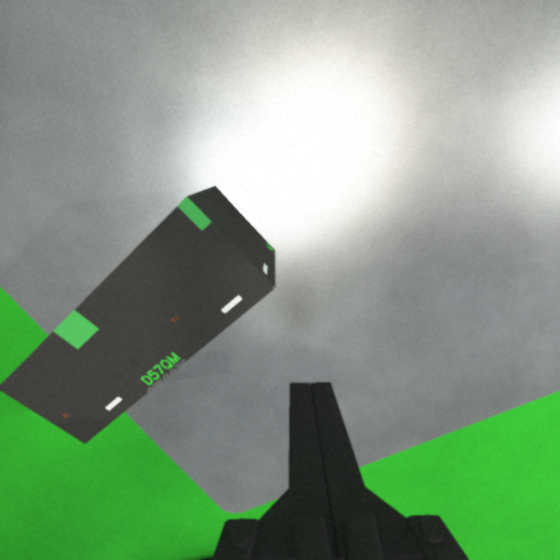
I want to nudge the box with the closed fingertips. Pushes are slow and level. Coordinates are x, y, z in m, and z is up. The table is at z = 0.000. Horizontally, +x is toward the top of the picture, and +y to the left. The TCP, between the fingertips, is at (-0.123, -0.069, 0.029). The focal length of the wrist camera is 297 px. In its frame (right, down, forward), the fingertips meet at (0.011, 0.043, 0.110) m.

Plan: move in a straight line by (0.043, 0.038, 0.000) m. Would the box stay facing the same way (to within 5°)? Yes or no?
No
